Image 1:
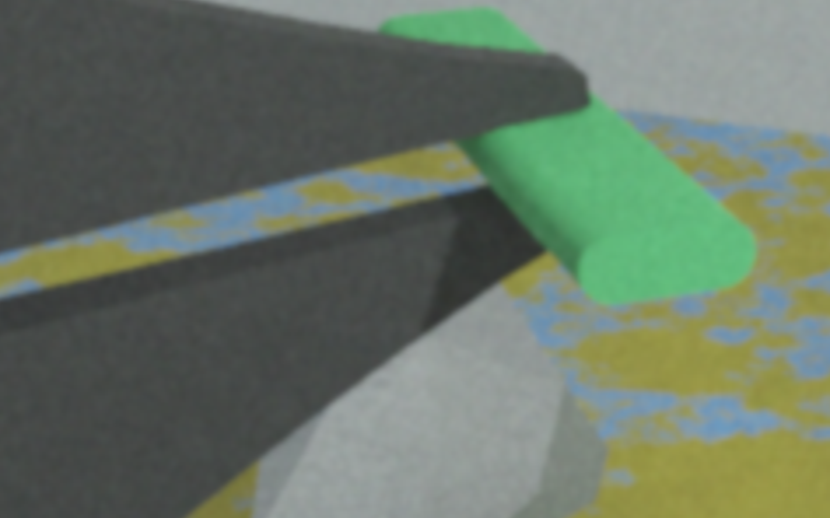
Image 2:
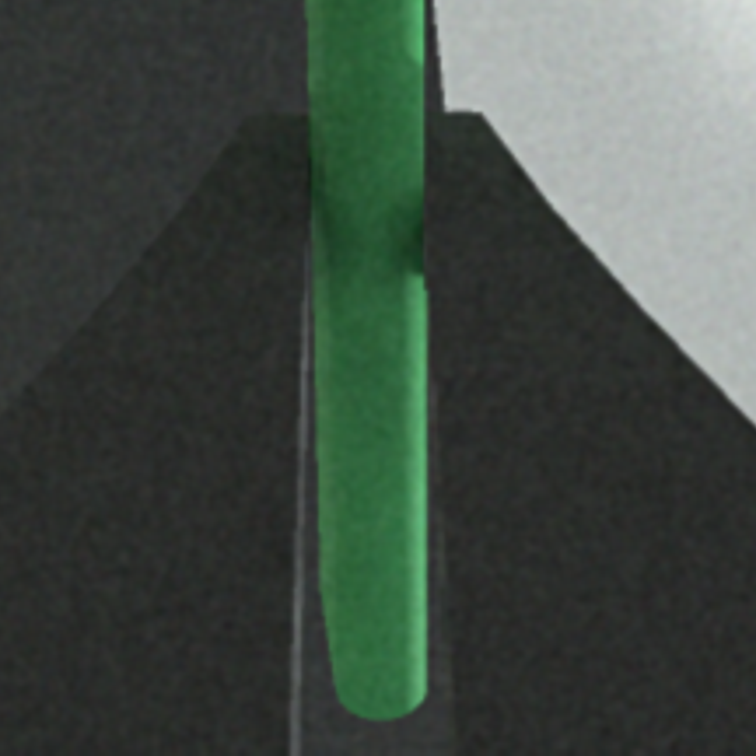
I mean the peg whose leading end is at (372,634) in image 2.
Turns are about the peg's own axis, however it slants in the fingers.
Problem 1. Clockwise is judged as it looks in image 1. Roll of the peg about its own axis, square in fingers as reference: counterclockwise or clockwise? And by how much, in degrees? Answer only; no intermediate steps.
7° clockwise

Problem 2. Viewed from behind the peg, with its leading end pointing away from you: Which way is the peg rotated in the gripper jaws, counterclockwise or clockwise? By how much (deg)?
7° counterclockwise

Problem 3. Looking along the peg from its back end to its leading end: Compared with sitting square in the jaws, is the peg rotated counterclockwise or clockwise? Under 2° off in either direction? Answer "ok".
Counterclockwise

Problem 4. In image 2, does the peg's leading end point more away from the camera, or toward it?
Away
